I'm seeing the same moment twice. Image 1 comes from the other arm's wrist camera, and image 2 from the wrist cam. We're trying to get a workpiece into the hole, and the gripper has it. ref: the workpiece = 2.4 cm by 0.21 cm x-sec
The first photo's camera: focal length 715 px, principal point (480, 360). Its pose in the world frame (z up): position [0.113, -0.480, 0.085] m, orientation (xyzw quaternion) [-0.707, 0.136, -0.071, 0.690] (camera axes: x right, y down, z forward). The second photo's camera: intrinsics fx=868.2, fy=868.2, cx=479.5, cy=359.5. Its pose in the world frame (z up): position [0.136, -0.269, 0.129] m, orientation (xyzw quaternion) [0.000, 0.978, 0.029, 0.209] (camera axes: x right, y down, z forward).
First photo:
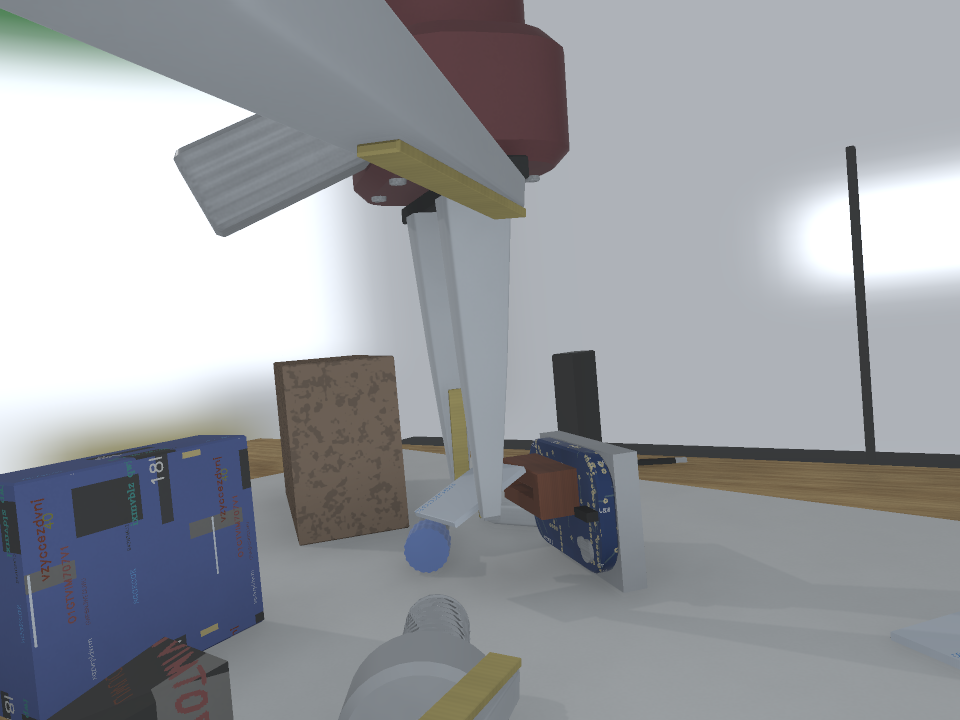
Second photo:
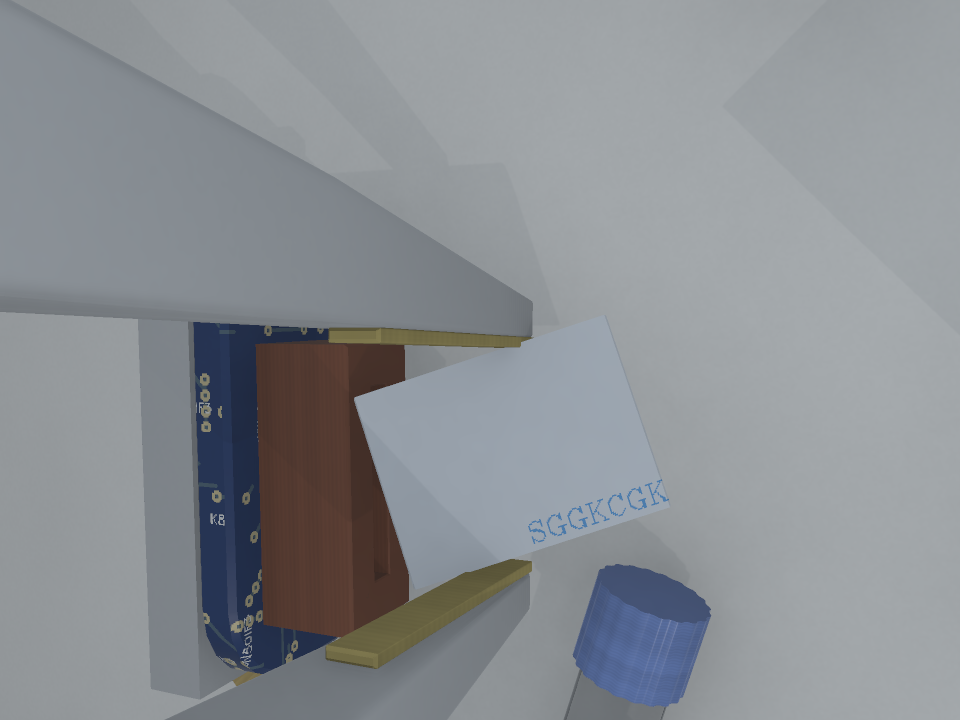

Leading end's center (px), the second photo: (384, 492)
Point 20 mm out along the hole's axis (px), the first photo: (464, 495)
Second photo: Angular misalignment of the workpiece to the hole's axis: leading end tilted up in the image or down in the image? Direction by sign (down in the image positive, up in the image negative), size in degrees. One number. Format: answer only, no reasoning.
22
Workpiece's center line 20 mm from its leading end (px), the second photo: (542, 440)
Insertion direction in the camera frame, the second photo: [-0.91, -0.01, 0.41]
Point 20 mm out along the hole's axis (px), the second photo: (521, 493)
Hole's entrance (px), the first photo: (519, 487)
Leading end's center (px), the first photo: (503, 465)
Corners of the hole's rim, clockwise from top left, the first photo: (507, 475), (532, 488), (533, 499), (508, 485)
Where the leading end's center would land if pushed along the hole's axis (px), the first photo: (518, 463)
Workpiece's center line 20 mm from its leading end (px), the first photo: (461, 498)
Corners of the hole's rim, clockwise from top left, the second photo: (371, 386), (386, 384), (389, 573), (375, 581)
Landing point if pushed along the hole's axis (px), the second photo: (345, 489)
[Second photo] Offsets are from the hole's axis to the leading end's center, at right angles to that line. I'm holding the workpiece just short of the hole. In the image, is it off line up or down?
down
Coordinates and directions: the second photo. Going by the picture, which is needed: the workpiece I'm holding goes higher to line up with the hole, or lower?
higher
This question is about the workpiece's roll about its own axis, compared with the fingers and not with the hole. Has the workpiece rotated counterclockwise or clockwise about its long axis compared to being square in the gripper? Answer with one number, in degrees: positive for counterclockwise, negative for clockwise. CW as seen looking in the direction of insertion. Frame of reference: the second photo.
-4
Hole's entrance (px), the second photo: (380, 482)
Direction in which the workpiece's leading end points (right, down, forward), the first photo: [0.71, -0.46, 0.53]
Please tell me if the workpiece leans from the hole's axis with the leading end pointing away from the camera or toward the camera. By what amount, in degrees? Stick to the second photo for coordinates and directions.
19° toward
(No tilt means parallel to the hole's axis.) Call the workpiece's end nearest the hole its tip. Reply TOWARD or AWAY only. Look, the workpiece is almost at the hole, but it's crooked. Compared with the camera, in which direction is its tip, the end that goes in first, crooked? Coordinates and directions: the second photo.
TOWARD
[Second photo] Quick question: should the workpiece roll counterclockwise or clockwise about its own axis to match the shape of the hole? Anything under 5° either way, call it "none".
none
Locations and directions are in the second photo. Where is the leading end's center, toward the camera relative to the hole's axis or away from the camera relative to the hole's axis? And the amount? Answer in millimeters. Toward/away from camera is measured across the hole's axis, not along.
8 mm toward
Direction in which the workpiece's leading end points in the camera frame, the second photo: [-0.95, 0.31, 0.03]
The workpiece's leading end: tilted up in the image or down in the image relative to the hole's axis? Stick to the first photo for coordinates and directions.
Up
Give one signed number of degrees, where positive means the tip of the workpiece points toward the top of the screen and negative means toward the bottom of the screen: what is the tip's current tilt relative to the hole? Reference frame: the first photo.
26
